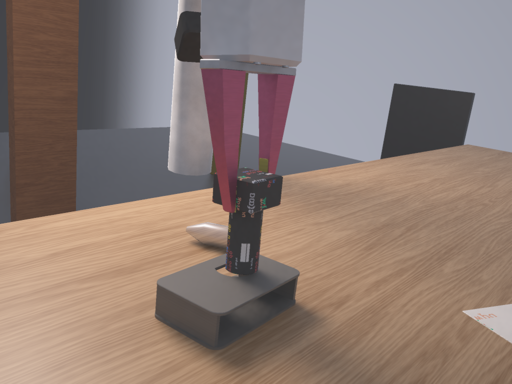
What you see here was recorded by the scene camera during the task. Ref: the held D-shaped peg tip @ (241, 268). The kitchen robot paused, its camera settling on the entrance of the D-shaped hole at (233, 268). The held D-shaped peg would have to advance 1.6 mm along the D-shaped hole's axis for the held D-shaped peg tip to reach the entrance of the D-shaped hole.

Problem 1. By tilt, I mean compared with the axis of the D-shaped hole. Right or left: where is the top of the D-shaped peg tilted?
left

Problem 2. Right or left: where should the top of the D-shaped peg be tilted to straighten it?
right

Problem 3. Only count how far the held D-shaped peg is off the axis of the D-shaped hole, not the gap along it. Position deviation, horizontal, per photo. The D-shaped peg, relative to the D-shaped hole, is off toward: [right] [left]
Right

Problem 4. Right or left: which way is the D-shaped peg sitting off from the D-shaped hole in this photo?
right
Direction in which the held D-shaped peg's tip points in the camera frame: [-0.08, 0.97, 0.24]
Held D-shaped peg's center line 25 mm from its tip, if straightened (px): (244, 238)

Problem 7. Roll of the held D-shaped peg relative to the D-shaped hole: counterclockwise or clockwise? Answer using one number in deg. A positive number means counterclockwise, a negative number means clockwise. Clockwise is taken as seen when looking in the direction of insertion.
0
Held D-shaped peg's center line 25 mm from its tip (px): (243, 238)
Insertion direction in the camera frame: [-0.11, 0.96, 0.26]
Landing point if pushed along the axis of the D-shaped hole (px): (241, 270)
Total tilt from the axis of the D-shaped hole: 2 degrees
